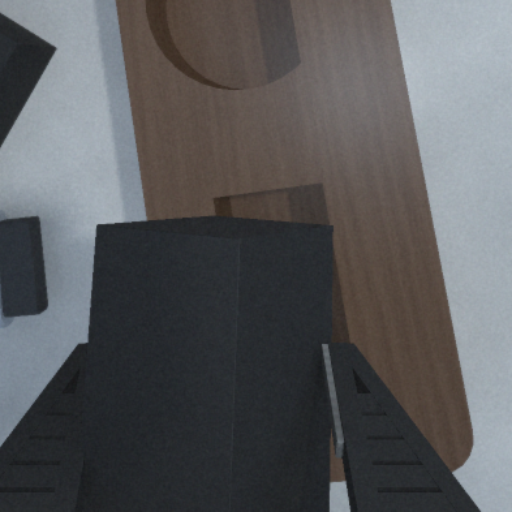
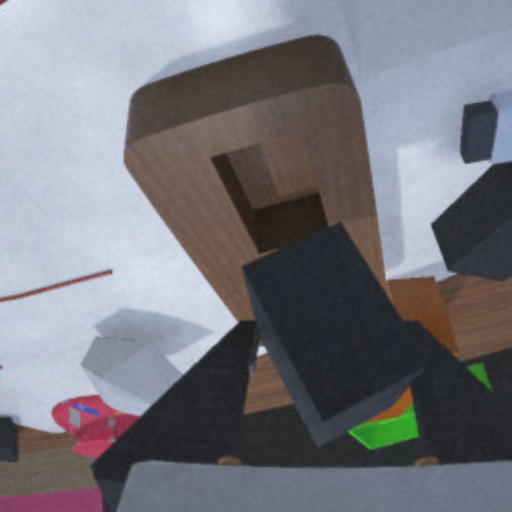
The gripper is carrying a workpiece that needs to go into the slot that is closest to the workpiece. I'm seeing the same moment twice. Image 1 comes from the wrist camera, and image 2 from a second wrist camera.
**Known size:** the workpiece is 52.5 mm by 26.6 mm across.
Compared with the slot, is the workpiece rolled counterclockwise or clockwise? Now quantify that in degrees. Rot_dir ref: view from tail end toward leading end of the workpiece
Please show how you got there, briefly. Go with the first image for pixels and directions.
Across its leading end, its midline runs from (262, 506) to (271, 220)
Matched to the slot, that would run from (284, 510) to (251, 220)
So it's rolled about 10° clockwise
=> 10° clockwise

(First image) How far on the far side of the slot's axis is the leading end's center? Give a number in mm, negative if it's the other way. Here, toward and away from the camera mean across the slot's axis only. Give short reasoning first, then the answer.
The first image: leading end at (267, 358), slot at (285, 302)
The second image: leading end at (293, 287), slot at (277, 200)
Let g be the gap along the axis, d the offset away from the first image's camera, and s the offset to the right in the first image
s ≈ 0.3 mm
In the first image it looks 11.0 mm out along the axis: 0.29 g + 0.96 d = 11.0
In the second image it looks 25.1 mm out along the axis: 0.77 g - 0.6 d - 0.24 s = 25.1
Solving: g = 33.7 mm, d = 1.3 mm
=> +1.3

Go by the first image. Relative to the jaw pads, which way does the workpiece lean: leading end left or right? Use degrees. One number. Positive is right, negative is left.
+28
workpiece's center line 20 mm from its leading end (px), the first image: (219, 381)
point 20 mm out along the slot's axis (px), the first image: (276, 328)
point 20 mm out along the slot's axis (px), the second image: (286, 250)
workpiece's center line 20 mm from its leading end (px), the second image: (327, 347)
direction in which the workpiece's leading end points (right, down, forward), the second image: [-0.48, -0.81, 0.34]
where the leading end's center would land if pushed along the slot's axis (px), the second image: (277, 197)
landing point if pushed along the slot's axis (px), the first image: (284, 307)
